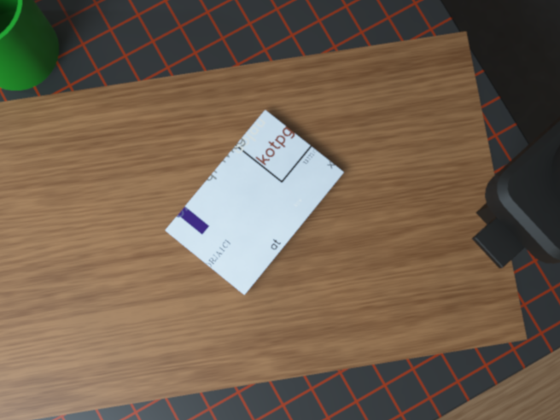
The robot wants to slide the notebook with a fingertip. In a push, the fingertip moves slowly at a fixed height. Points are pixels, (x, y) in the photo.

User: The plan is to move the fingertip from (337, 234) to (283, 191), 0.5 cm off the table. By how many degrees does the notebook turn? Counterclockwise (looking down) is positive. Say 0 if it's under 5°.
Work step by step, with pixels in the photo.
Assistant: In the photo, it goes mostly left.
The center of mass is at (254, 202).
The push's line passes above the center of mass.
Pushing left, above the center of mass, turns it counterclockwise.
Answer: 15
